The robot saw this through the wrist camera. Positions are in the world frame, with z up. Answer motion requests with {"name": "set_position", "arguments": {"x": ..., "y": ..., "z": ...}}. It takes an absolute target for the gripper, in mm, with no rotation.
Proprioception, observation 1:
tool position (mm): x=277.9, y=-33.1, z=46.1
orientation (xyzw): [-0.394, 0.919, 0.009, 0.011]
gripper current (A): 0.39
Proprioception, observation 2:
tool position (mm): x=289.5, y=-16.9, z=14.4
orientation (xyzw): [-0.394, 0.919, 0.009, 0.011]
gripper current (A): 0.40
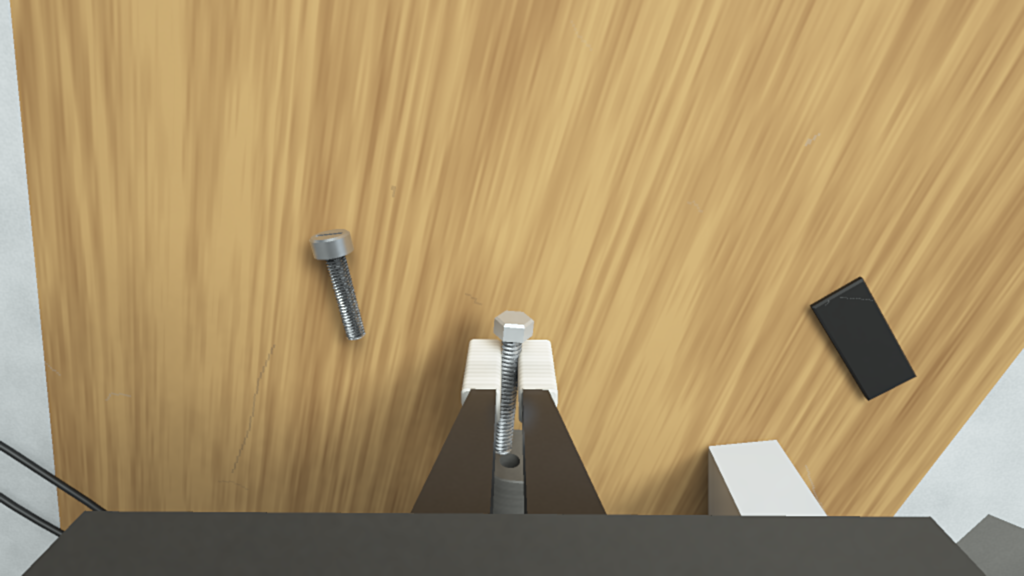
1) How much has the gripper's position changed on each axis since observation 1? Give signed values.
x=11.6, y=16.2, z=-31.7
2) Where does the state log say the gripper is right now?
x=289.5, y=-16.9, z=14.4
